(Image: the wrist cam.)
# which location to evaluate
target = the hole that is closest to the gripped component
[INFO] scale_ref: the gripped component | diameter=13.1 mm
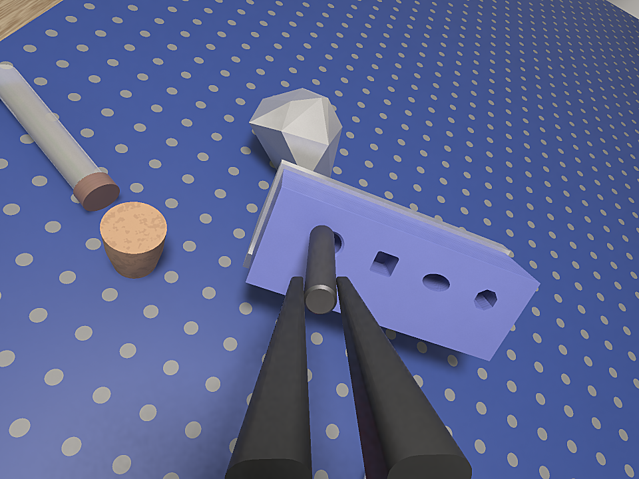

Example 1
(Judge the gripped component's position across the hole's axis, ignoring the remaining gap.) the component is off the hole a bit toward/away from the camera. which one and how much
toward, 7 mm
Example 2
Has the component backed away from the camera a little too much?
No
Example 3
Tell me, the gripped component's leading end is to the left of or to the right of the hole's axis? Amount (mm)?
Left, 3 mm
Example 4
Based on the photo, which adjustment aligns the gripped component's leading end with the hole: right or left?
Right
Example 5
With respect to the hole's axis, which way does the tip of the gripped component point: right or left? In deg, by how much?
Right, 4°
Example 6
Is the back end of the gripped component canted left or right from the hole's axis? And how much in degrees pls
Left, 4°
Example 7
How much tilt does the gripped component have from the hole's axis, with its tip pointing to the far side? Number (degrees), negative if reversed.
1
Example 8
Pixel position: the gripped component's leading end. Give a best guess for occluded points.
(322, 235)
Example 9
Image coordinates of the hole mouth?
(329, 244)
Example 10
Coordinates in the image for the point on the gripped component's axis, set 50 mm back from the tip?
(320, 278)
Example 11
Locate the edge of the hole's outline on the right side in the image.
(341, 242)
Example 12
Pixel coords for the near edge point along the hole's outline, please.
(327, 233)
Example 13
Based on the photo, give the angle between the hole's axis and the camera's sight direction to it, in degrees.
23°
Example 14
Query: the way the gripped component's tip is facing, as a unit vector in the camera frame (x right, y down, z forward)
[0.02, -0.37, 0.93]
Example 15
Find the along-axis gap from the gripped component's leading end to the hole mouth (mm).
2 mm
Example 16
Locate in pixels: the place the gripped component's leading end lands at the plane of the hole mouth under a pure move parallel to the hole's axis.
(321, 234)
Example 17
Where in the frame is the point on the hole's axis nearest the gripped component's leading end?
(329, 246)
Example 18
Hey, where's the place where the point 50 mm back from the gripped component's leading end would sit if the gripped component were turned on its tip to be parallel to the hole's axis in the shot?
(328, 278)
